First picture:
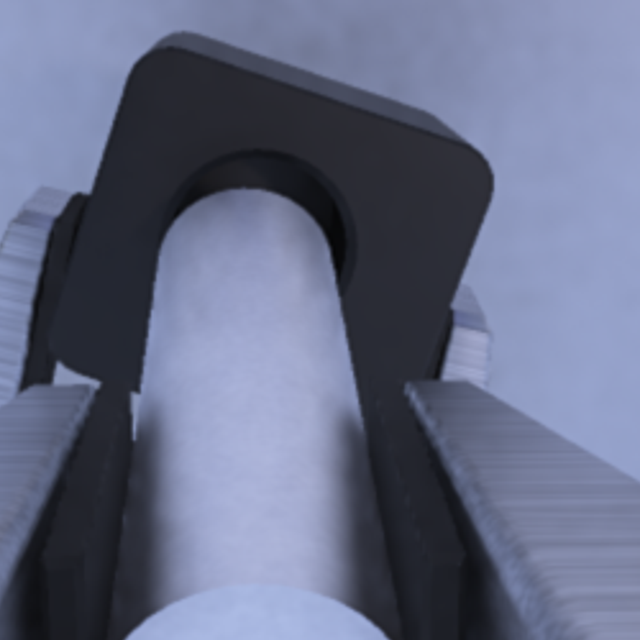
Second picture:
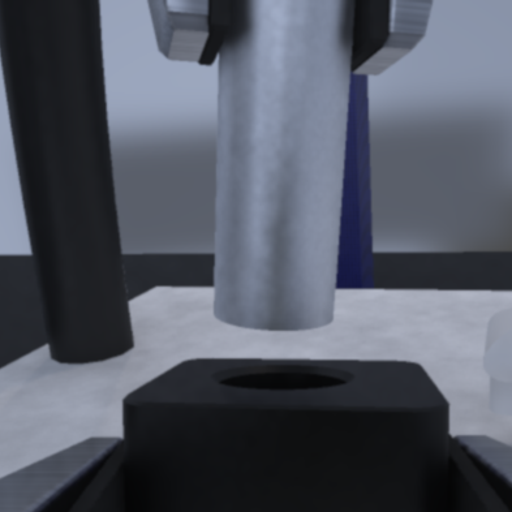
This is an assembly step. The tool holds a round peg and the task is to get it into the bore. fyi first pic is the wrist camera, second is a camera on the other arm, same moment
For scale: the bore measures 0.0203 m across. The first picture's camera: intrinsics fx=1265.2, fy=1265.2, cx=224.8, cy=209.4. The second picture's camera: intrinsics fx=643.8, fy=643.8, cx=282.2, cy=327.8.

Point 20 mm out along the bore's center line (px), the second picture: (282, 247)
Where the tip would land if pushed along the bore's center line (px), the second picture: (273, 376)
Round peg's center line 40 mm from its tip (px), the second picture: (285, 34)
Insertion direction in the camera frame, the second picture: [0.00, 1.00, 0.10]
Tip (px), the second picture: (273, 315)
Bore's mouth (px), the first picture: (257, 247)
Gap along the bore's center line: 9.6 mm
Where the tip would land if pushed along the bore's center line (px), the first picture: (244, 250)
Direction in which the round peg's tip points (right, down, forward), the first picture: [0.00, -0.35, 0.94]
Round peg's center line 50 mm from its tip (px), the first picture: (252, 558)
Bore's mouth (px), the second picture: (282, 376)
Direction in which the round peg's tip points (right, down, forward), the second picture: [-0.05, 0.96, 0.26]

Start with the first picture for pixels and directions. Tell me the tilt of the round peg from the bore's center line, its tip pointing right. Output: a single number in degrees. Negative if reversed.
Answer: -1

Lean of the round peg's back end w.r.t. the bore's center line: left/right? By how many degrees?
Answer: Right, 1 degree

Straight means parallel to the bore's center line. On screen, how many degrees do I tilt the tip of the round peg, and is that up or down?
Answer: 10°, down

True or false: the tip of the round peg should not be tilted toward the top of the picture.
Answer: True
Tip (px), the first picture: (244, 270)

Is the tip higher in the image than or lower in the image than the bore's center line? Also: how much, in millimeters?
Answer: Lower, 0.3 mm
